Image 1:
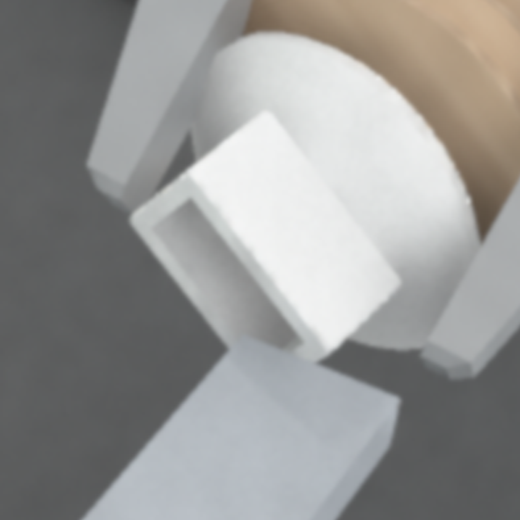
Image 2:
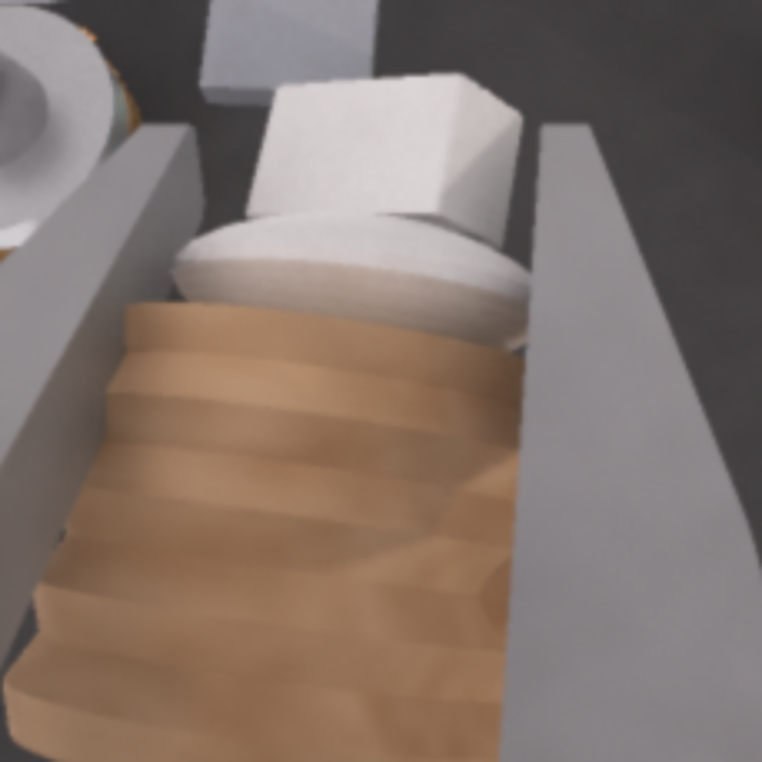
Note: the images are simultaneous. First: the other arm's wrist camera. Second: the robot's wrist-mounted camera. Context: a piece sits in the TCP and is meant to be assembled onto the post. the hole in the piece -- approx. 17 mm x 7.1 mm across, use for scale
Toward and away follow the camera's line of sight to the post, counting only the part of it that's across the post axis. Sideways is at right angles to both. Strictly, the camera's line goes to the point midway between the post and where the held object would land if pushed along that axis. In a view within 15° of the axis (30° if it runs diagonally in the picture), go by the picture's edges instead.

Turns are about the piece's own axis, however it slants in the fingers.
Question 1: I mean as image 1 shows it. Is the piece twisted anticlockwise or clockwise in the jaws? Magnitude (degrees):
Clockwise, 28 degrees

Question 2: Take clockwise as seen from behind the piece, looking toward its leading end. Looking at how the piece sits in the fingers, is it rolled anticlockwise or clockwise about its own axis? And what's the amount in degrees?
Anticlockwise, 28 degrees
